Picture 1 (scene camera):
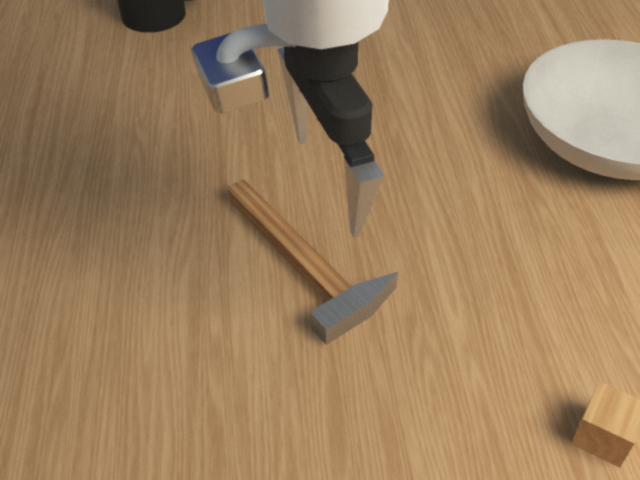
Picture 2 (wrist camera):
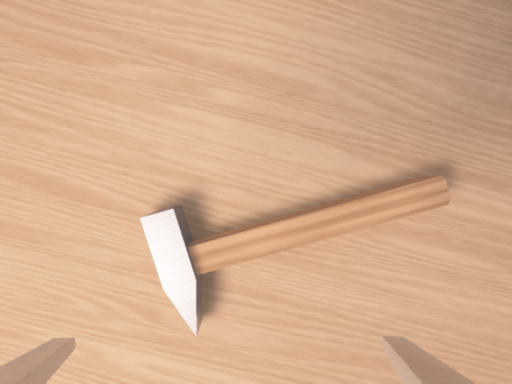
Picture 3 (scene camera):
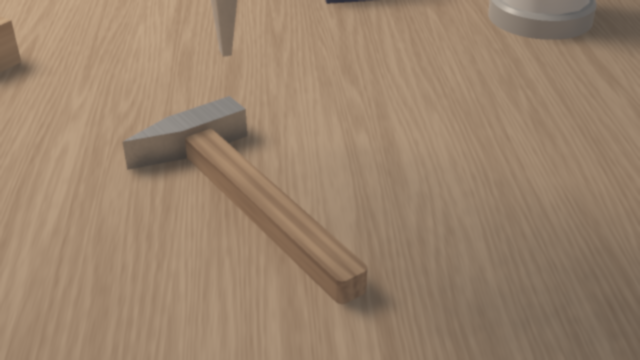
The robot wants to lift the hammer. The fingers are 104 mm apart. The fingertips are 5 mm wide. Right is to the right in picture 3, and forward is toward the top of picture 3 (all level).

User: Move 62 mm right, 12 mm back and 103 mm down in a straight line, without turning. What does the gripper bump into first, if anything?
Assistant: Nothing
